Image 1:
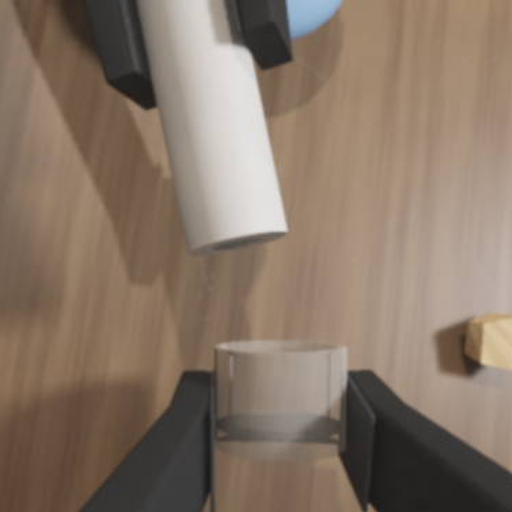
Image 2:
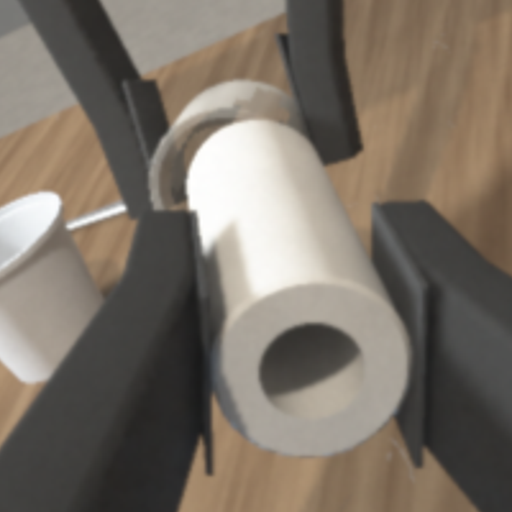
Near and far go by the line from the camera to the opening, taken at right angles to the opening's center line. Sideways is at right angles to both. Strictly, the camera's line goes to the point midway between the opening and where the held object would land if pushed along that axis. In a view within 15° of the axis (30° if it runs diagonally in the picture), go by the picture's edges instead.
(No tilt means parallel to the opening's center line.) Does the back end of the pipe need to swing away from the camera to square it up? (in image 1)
No

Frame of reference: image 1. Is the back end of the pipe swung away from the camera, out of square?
Yes

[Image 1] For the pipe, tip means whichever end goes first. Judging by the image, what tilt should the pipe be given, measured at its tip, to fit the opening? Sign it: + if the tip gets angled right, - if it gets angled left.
-12°

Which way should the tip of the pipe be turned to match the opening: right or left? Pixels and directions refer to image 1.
Left

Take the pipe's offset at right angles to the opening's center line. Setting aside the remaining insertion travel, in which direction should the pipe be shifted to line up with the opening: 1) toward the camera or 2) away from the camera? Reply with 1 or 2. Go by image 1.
2

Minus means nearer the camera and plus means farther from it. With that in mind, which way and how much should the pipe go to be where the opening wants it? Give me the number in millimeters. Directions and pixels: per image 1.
+6.4 mm

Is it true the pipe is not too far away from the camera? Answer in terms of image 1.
Yes

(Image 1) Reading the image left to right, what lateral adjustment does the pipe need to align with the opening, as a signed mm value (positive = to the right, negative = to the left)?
+10.1 mm
